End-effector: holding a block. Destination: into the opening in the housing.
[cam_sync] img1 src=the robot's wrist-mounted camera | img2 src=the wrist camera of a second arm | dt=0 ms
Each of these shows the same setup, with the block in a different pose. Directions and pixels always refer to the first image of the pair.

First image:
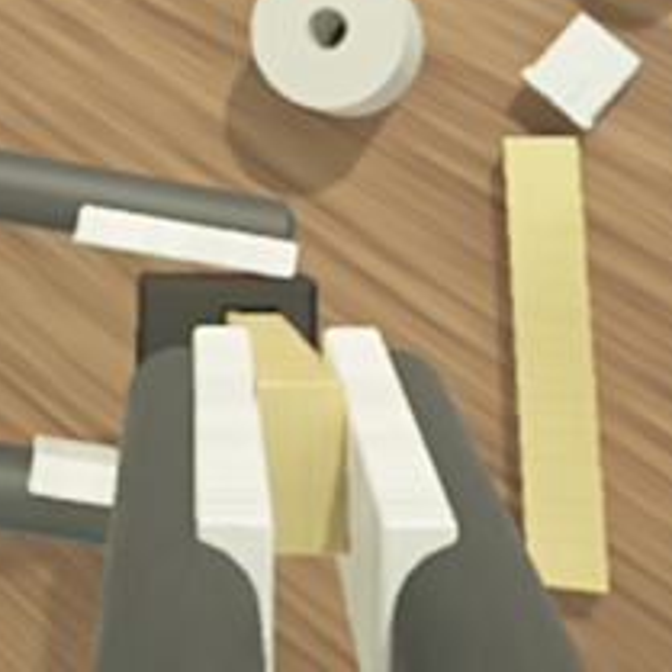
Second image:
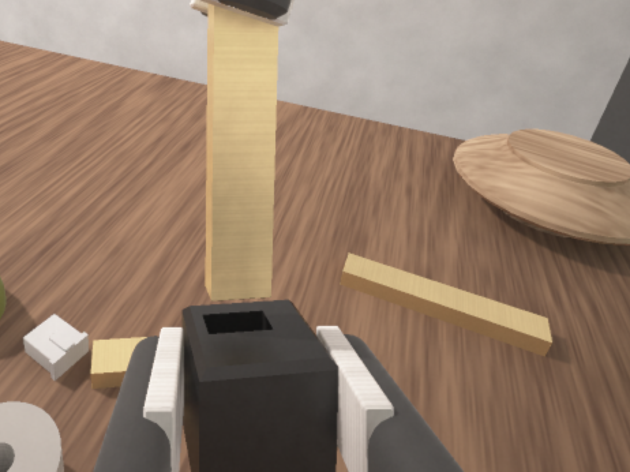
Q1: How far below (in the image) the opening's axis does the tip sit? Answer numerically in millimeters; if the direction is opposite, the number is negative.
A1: 0
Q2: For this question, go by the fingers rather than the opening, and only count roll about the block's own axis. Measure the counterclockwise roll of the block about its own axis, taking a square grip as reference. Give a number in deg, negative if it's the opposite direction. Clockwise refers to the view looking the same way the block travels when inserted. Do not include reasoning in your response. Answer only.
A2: 0
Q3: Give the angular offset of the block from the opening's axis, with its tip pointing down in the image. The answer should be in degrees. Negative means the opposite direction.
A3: 0
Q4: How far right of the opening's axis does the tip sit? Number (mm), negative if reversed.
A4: 0
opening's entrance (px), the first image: (250, 356)
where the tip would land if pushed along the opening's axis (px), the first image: (250, 356)
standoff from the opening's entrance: 8 mm

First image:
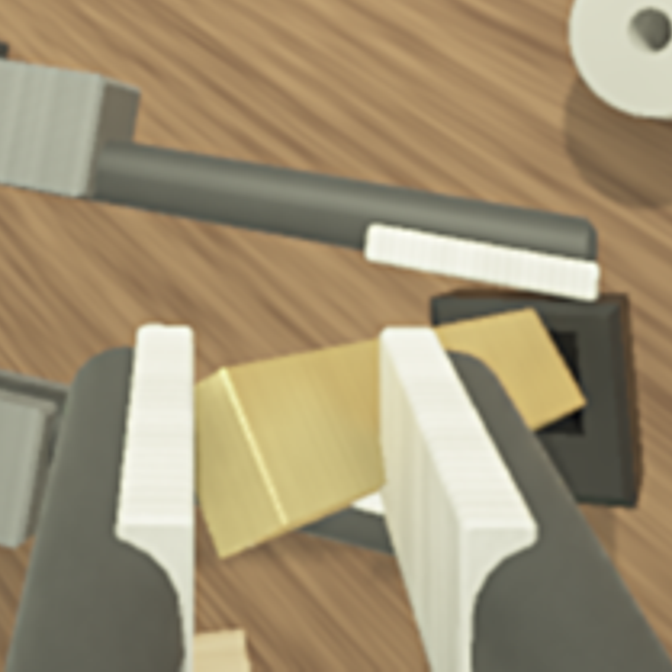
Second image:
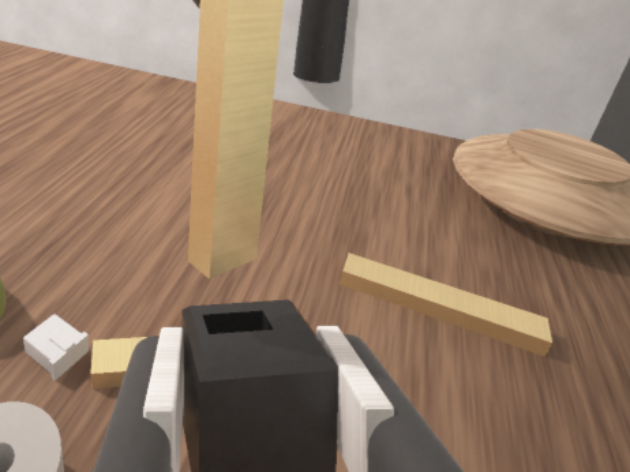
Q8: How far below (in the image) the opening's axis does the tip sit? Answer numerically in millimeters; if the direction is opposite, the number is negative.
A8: -4
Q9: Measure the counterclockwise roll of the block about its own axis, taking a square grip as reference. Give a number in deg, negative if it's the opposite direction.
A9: 29
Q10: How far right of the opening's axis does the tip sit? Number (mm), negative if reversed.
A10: 0
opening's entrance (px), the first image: (549, 381)
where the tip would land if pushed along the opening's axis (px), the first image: (547, 356)
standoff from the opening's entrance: 16 mm

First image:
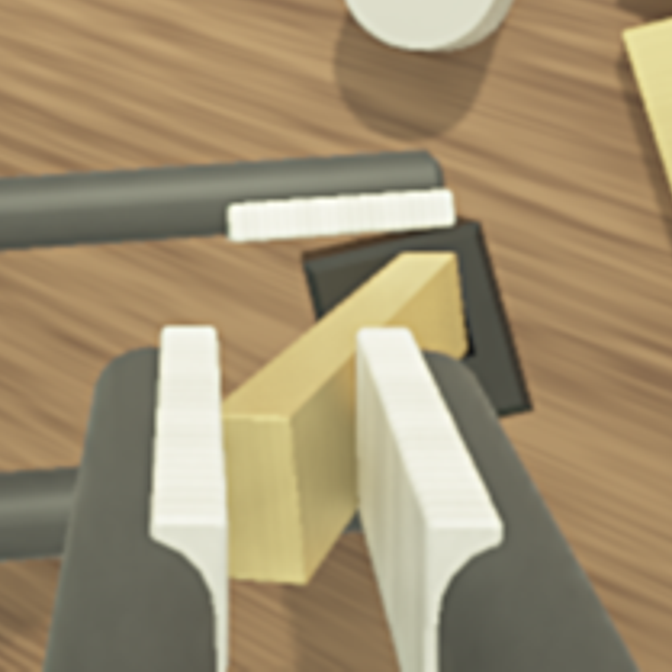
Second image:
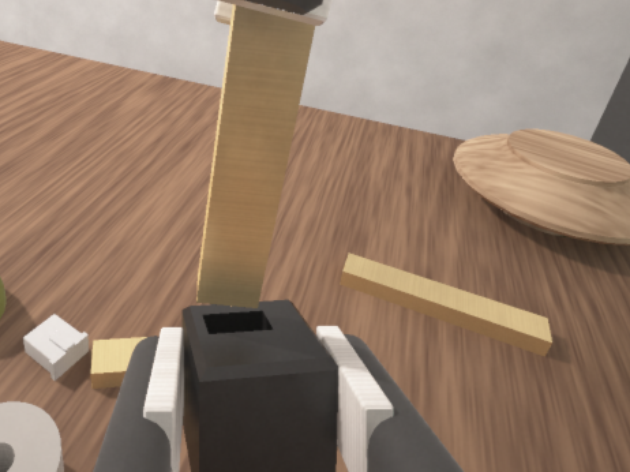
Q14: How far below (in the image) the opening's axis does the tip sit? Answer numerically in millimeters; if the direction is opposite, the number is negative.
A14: -3
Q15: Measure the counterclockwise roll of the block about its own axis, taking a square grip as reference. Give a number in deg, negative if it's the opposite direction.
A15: 6
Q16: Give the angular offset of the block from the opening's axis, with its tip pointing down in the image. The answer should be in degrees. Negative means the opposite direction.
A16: -7
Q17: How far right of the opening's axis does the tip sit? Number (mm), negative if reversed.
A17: -1
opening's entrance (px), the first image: (434, 312)
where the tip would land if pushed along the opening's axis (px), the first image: (429, 296)
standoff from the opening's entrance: 7 mm

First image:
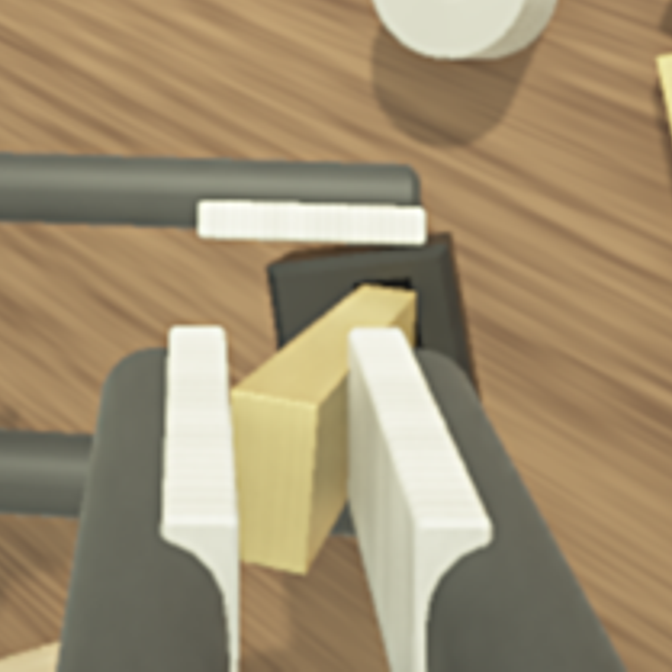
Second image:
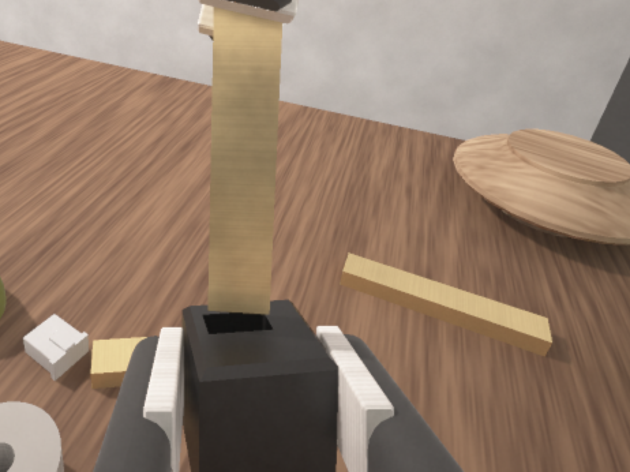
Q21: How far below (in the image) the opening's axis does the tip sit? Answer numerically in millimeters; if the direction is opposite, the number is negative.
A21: 0
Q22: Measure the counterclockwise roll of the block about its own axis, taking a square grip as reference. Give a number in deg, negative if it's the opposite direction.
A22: -5
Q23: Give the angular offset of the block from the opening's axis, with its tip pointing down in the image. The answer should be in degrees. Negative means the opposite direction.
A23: 0
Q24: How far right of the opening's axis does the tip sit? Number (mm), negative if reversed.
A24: 0
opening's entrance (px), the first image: (389, 329)
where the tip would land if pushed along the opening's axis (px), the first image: (388, 332)
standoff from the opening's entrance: 5 mm

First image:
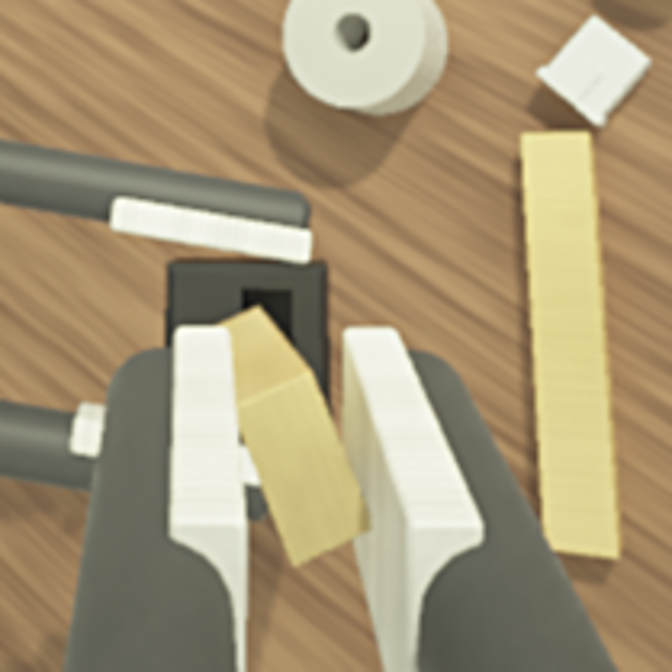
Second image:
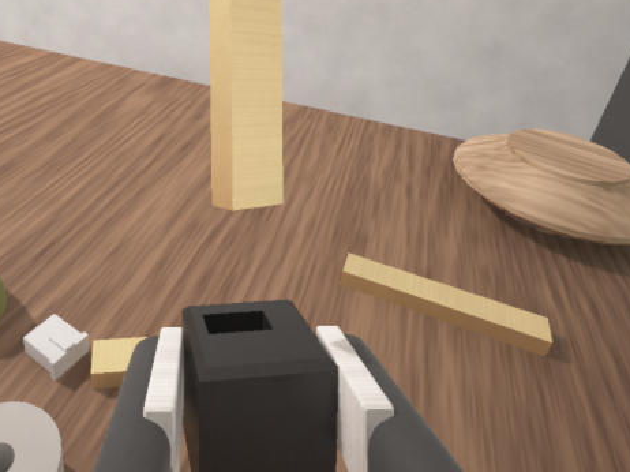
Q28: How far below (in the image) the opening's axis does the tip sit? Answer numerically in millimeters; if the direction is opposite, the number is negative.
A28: 2
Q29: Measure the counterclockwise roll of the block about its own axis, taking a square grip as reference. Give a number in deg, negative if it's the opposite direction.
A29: 23
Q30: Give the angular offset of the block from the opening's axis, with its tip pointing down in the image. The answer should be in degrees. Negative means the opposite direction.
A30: 0
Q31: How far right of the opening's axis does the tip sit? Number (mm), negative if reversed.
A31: -2
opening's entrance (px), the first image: (267, 333)
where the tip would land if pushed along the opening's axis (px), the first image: (258, 342)
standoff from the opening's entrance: 29 mm
